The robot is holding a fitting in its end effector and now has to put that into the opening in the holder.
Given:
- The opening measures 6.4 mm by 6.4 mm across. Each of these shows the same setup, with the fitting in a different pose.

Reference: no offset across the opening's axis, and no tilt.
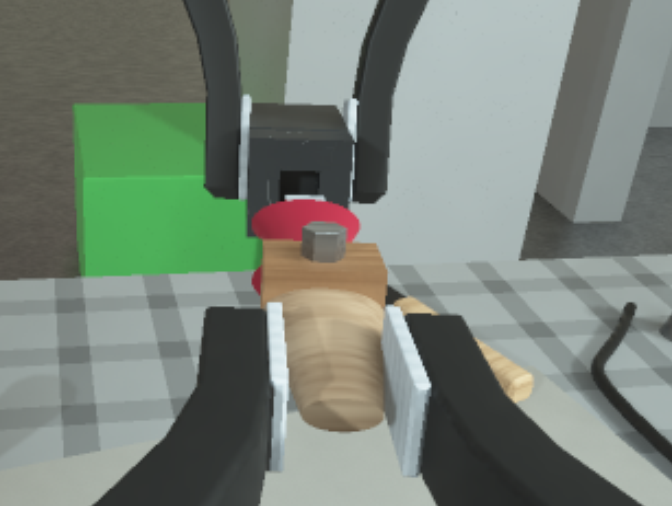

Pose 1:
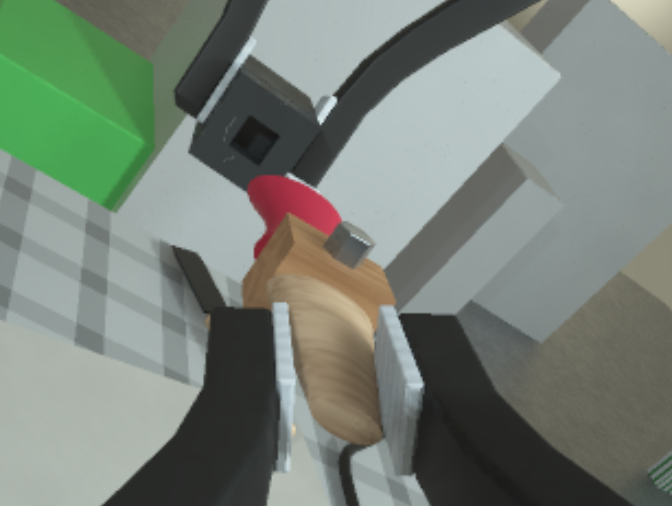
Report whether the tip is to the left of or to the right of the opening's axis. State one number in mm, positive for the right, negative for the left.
5.6
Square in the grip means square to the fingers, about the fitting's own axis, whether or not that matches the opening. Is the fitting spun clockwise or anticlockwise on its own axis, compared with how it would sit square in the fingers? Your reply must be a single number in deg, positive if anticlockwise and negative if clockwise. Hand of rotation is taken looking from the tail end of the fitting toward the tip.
-30
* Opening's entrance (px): [254, 140]
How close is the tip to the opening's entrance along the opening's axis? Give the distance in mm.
Hard to tell when looking along the axis: roughly 18 to 35 mm. A look from the side would settle it.

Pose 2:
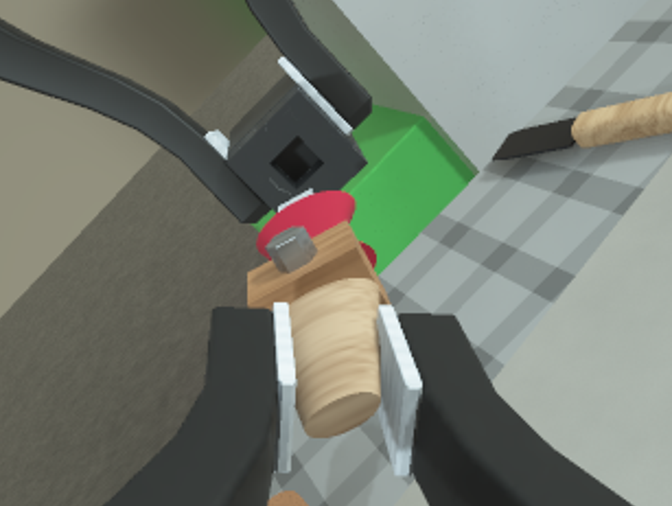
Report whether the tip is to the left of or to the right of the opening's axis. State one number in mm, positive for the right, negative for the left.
0.3
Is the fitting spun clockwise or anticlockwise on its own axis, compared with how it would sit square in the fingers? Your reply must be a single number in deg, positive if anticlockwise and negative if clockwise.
32
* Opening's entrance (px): [297, 163]
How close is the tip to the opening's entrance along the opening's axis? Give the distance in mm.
Hard to tell when looking along the axis: roughly 9 to 26 mm. A look from the side would settle it.

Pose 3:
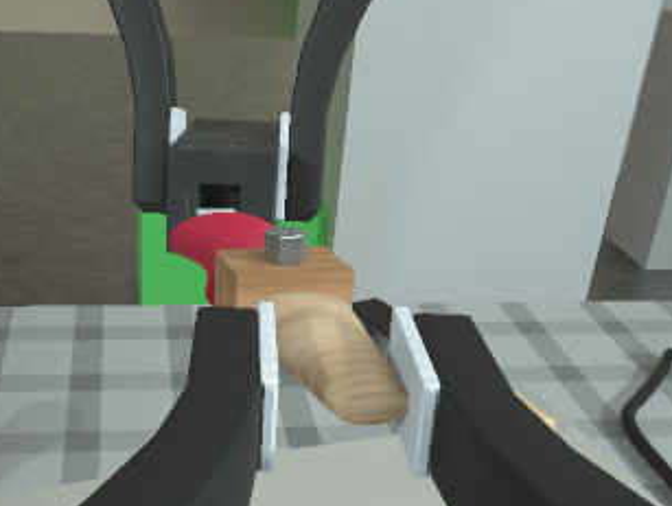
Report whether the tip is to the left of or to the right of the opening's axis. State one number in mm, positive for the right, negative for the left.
-0.1
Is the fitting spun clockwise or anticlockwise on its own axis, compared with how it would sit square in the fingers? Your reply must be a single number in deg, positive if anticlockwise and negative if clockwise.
0
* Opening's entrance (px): [219, 204]
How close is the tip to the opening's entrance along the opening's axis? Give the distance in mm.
Hard to tell when looking along the axis: roughly 0 to 15 mm. A look from the side would settle it.

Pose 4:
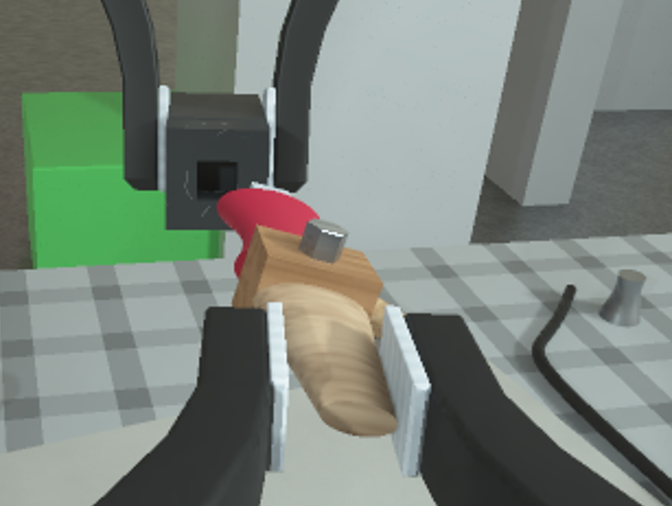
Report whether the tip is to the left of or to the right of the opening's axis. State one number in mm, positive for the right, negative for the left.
6.7
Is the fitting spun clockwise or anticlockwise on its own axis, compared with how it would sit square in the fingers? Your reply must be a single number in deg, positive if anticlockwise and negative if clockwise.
-15
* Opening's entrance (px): [217, 181]
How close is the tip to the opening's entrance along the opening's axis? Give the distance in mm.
Hard to tell when looking along the axis: roughly 5 to 21 mm. A look from the side would settle it.

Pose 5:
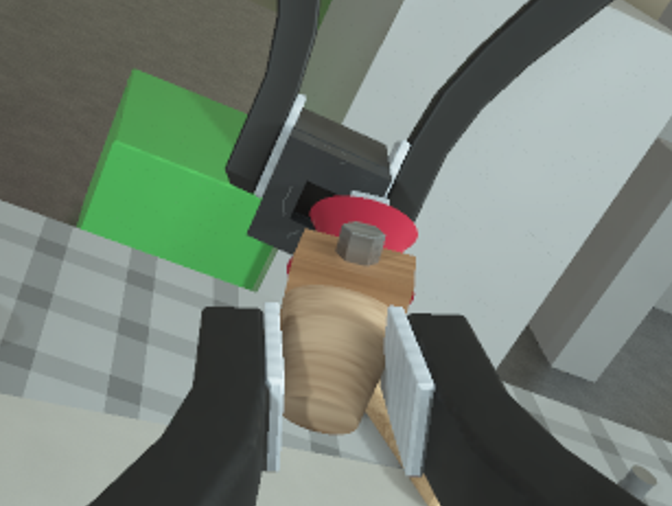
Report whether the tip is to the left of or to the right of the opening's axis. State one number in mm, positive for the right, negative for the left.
7.3
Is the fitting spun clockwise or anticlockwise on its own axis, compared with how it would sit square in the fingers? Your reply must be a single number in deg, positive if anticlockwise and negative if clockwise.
-9
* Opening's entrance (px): [317, 208]
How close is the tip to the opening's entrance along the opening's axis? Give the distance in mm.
Hard to tell when looking along the axis: roughly 0 to 10 mm. A look from the side would settle it.

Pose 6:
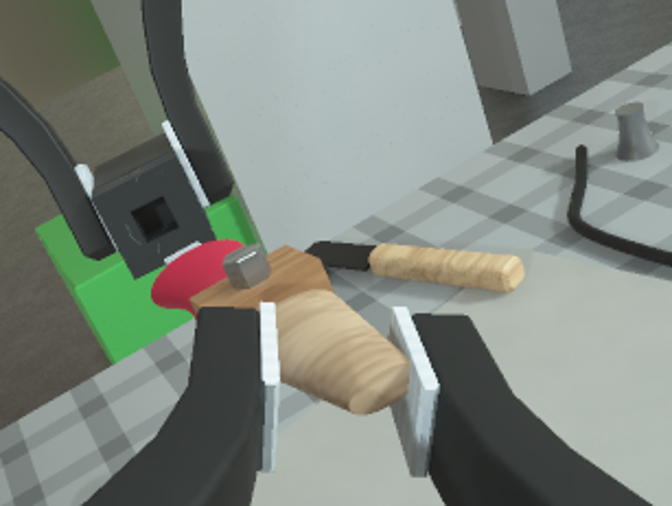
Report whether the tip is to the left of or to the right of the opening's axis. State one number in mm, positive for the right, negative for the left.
3.8
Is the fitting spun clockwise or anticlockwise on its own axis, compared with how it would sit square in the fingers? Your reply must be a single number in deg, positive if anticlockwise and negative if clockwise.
27
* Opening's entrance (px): [154, 219]
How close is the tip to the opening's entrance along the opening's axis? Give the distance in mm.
Hard to tell when looking along the axis: roughly 20 to 37 mm. A look from the side would settle it.

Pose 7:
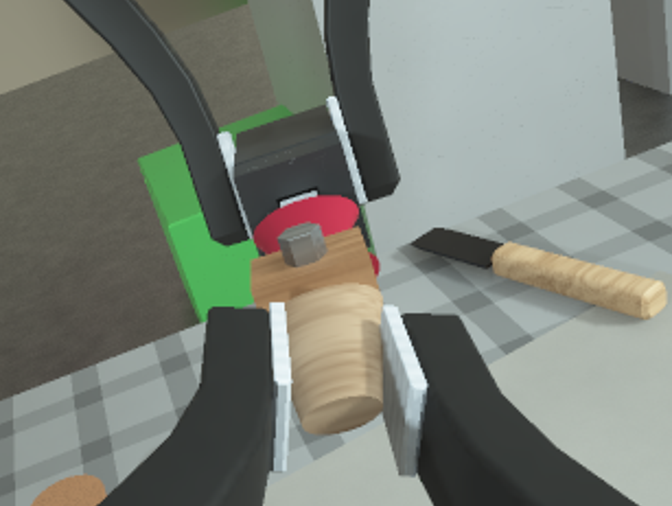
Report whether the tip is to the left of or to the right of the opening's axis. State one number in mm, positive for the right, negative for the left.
0.0
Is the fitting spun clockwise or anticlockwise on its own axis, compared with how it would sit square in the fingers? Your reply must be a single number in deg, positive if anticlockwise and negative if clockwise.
20
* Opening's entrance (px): [303, 212]
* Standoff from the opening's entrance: 0.2 mm
